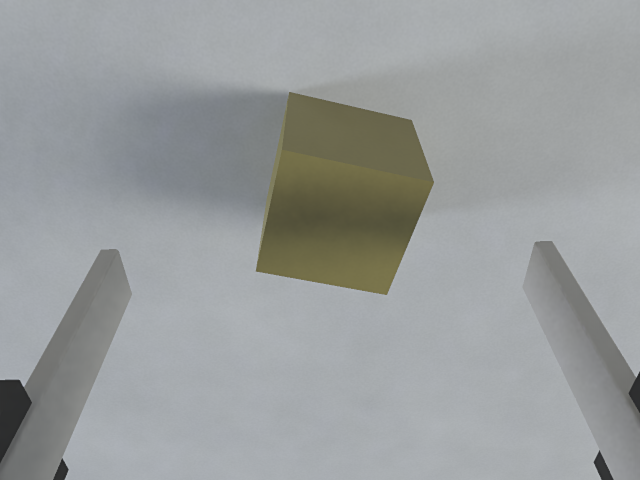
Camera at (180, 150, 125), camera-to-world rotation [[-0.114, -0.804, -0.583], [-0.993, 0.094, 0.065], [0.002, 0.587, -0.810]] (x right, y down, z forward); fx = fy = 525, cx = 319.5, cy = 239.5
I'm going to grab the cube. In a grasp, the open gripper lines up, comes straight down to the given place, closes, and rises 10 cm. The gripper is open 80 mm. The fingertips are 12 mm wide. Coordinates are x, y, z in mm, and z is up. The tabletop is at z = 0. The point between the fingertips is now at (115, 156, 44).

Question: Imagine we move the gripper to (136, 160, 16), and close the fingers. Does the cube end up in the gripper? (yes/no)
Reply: no

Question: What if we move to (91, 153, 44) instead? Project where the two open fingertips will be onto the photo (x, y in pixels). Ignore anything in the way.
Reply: (172, 351) and (528, 345)
